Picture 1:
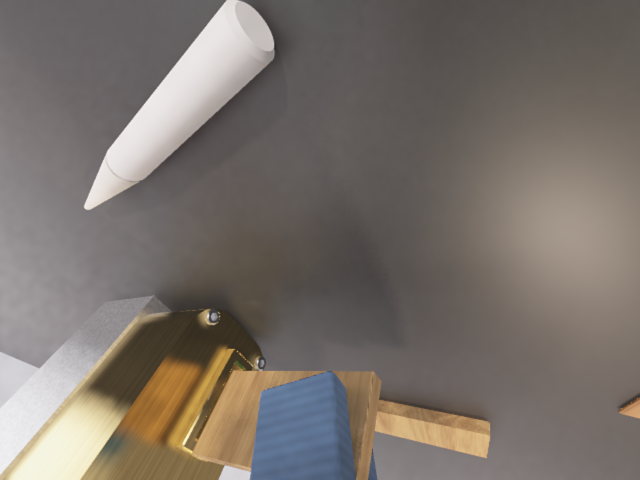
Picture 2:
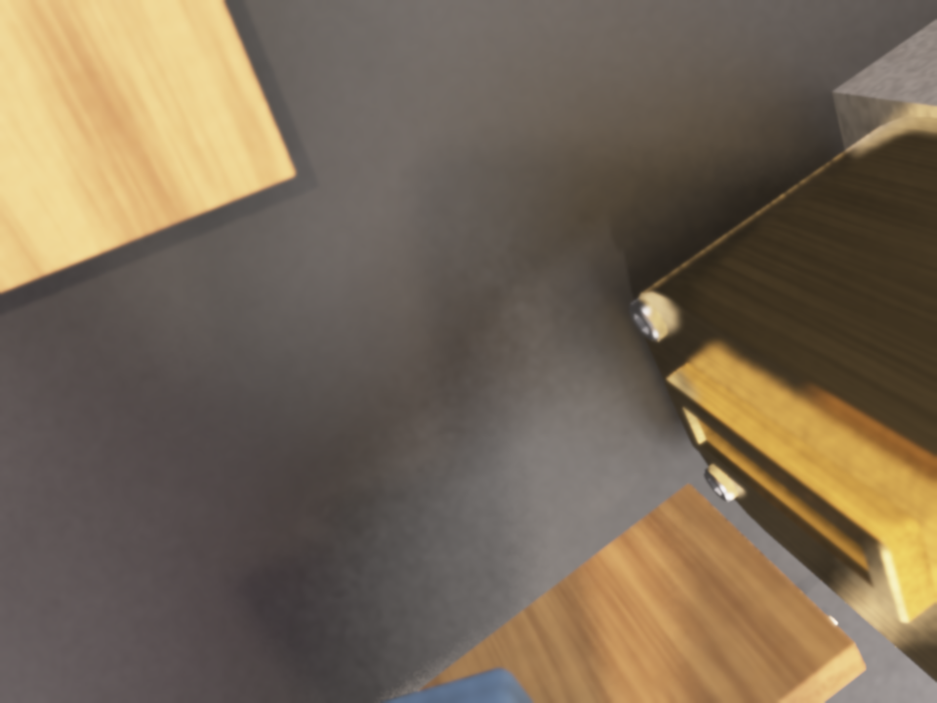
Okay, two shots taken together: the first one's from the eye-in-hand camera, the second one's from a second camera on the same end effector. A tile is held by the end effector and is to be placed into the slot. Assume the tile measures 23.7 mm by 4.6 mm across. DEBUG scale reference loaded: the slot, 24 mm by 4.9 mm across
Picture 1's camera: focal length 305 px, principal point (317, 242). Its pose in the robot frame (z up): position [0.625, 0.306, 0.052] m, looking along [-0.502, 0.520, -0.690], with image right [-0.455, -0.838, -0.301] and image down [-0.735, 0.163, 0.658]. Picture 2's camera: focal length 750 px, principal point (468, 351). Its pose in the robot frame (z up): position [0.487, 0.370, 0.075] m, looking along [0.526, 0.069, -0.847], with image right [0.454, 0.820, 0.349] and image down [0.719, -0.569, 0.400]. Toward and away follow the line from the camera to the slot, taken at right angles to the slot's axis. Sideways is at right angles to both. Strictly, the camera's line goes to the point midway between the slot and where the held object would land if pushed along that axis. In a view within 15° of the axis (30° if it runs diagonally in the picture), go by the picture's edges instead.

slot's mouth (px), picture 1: (223, 401)
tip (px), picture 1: (218, 411)
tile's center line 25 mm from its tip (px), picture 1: (280, 418)
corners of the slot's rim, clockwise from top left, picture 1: (236, 363), (244, 370), (207, 445), (197, 438)
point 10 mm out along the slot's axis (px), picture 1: (244, 404)
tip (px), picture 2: (767, 564)
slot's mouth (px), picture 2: (767, 487)
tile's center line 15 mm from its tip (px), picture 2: (646, 657)
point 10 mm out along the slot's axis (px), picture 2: (687, 545)
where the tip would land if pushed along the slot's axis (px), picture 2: (806, 535)
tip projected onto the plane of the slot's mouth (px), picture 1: (208, 409)
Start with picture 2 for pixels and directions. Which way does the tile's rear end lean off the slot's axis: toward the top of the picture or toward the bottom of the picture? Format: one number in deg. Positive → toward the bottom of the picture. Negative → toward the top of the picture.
+1.1
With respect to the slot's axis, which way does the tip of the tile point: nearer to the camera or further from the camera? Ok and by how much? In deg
3.6° nearer
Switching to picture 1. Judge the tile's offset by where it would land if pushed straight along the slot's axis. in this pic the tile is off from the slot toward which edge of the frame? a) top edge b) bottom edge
b
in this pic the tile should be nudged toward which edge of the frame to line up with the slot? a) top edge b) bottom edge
a
